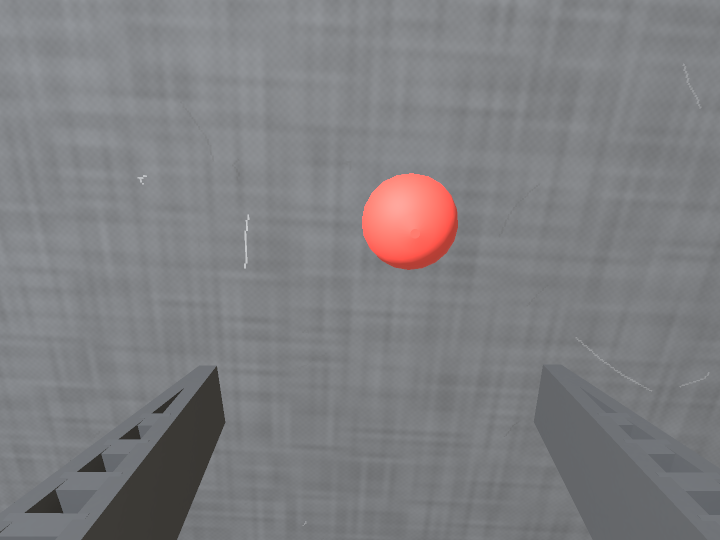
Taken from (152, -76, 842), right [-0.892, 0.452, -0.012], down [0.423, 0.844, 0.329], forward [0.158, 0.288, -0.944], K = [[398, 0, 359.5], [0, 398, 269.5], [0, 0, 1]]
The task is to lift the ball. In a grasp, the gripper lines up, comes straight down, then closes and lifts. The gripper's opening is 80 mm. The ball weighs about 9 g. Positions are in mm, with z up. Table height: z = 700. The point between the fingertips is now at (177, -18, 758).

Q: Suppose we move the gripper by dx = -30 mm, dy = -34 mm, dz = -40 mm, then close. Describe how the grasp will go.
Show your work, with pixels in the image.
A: Open fingertips: (286, 195) and (543, 193)
Their height above the table: 17 mm
Way in: clear.
The fingers overlap it by 13 mm from their tips.
Width at the pads: 29 mm
Once gripped, the pads press on it about 15° from head-on.
Weight: about 9 g
Center of mass: (409, 222), 7 mm horizontally from the middle of where it's gripped
The pads can hold that.
Answer: It's held firmly, and lifts cleanly.

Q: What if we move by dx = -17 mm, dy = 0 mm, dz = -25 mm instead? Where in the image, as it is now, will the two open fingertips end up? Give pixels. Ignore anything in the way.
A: (294, 323) and (556, 322)

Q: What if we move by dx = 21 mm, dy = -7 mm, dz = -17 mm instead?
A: (170, 369) and (440, 368)

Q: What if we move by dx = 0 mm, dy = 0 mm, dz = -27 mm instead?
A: (250, 341) and (502, 340)

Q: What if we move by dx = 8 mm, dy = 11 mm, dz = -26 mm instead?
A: (244, 379) and (490, 379)

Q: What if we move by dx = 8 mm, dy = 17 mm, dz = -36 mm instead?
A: (263, 377) and (489, 376)
